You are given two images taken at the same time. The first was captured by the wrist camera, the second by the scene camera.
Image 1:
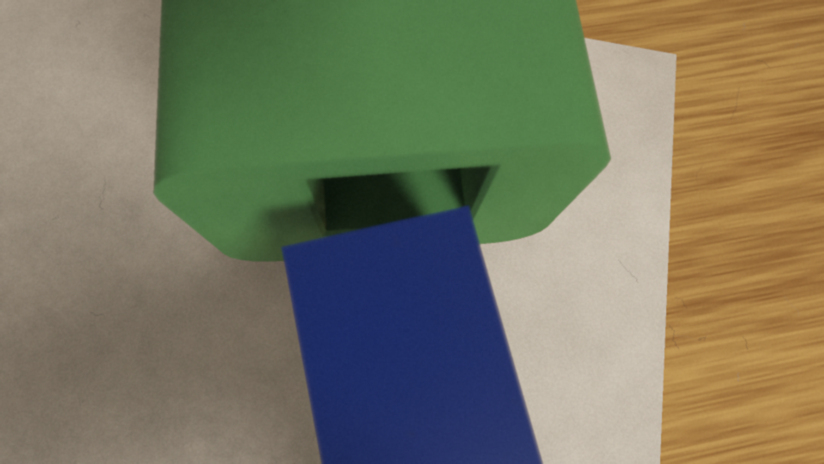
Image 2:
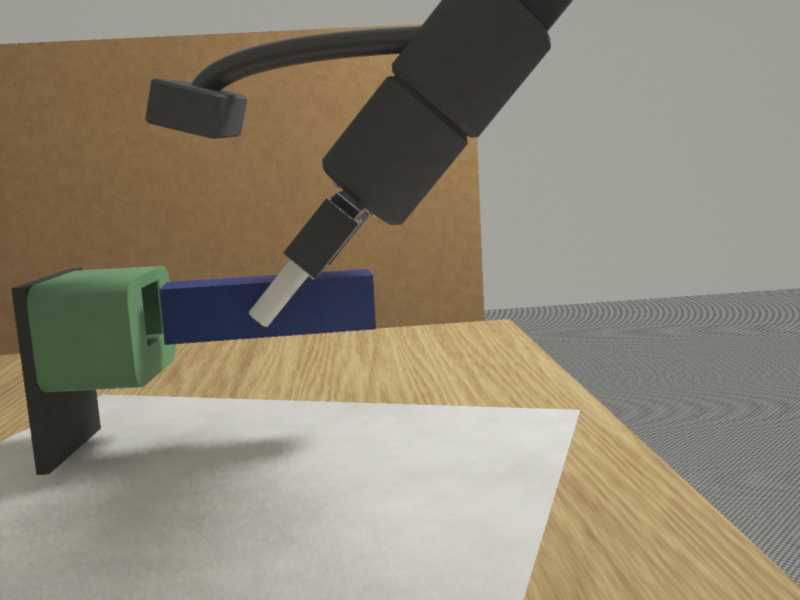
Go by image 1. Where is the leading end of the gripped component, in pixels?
(378, 249)
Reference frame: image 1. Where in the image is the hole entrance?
(398, 205)
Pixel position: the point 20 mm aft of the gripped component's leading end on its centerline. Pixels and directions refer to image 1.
(403, 355)
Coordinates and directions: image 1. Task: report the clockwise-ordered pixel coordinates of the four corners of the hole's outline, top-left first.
(304, 181), (494, 167), (467, 223), (326, 235)
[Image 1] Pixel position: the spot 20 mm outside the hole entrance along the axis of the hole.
(408, 308)
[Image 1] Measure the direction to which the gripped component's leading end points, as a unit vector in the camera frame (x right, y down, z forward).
[-0.24, -0.94, 0.26]
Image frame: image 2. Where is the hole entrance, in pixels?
(153, 312)
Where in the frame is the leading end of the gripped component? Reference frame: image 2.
(165, 312)
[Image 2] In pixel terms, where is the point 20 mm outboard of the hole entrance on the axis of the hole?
(188, 310)
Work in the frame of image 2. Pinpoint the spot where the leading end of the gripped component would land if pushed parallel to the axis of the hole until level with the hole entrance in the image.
(150, 313)
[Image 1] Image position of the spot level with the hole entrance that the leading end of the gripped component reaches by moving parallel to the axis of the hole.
(374, 207)
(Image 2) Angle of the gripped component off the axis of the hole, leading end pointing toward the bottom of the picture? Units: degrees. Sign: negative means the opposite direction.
1
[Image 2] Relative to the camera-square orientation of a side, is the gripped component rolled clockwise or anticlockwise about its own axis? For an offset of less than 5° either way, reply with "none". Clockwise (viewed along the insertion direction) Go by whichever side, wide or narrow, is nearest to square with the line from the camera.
Anticlockwise
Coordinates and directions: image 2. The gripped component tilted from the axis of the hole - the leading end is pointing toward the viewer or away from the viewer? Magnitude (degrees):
8° toward
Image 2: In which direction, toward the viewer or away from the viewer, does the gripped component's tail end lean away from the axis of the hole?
Away
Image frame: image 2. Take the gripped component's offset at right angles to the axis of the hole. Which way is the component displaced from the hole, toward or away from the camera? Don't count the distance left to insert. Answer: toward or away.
toward
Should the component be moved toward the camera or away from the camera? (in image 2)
away from the camera
